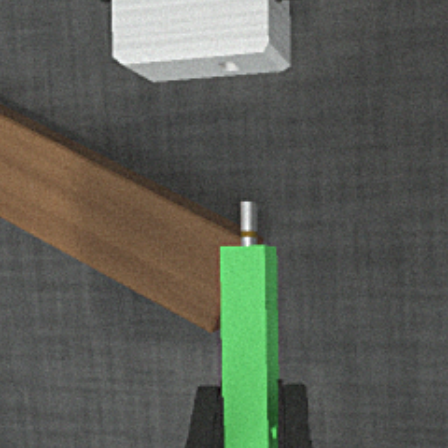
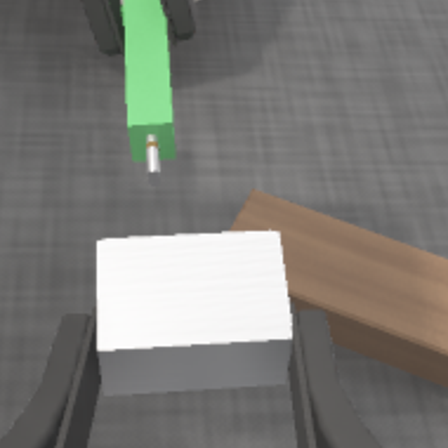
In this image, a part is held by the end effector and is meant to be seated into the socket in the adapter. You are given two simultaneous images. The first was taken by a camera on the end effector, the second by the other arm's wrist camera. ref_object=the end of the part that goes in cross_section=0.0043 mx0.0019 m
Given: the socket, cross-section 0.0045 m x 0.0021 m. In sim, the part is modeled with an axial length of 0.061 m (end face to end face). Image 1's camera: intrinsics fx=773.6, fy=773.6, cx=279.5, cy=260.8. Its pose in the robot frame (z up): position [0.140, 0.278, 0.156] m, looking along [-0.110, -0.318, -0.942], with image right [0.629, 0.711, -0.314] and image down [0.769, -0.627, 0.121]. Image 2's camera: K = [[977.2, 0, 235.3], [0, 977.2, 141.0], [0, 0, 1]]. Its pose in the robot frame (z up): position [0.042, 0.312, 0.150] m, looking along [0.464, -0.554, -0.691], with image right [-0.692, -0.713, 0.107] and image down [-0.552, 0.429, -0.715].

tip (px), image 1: (248, 202)
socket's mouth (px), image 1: (228, 66)
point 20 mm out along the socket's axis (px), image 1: (230, 202)
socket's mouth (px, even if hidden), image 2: (160, 259)
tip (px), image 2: (154, 178)
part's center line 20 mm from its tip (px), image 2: (149, 80)
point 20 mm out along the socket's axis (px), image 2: (154, 140)
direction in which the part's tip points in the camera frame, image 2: [0.09, 0.78, -0.61]
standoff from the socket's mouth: 0.0193 m
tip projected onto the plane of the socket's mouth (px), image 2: (159, 290)
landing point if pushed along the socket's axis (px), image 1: (246, 79)
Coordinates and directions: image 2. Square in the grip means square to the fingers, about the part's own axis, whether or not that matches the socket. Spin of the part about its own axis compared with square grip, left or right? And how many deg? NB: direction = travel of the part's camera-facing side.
Unclear from this view: probably between 7 deg right and 39 deg right. I'd look again from closer, or from another side.
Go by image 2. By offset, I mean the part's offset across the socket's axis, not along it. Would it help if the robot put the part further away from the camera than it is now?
No
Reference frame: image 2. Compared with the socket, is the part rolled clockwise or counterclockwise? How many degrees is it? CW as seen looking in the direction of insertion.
Can't tell exactly from this view: probably between 10 deg clockwise and 23 deg counterclockwise. I'd look again from closer, or from another side.
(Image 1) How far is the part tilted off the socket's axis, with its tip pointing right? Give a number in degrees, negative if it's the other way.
0
